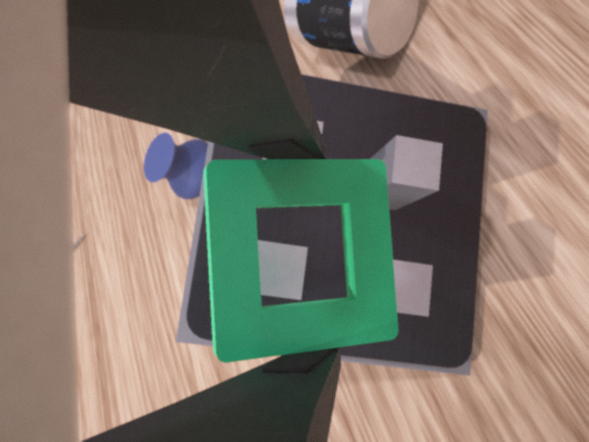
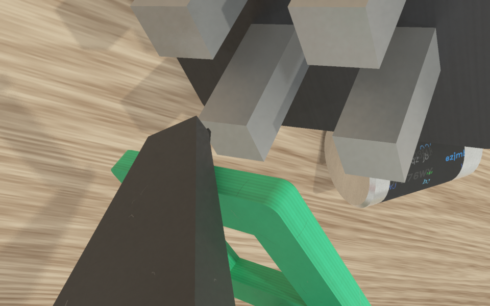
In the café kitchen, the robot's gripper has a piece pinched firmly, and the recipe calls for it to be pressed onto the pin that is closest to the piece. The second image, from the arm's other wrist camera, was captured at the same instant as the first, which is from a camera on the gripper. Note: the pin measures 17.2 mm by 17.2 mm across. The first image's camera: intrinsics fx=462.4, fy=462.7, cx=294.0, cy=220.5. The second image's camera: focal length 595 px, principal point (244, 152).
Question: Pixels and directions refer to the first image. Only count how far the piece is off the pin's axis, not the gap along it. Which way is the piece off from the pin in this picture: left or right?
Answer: left
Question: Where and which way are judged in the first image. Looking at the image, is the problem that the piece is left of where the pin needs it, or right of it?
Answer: It's left of it.
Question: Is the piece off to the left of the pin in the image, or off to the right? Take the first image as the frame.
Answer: It's off to the left.
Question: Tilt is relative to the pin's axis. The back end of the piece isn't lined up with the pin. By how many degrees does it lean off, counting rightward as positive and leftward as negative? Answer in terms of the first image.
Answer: +9°
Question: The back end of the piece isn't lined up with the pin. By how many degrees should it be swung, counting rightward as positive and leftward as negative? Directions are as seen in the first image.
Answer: -9°
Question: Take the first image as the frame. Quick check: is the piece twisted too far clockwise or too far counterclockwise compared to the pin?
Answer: counterclockwise
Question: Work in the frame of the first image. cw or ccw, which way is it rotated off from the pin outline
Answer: ccw
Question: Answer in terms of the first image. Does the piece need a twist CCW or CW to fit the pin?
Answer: It needs a 12° twist CW.
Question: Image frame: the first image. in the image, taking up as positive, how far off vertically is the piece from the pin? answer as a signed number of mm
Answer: +1.7 mm
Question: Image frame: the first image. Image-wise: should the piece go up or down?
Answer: Down
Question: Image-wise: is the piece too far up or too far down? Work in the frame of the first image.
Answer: Too far up
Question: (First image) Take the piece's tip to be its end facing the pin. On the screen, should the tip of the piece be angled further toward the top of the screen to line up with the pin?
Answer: No
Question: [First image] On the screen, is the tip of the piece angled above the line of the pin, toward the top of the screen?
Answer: Yes
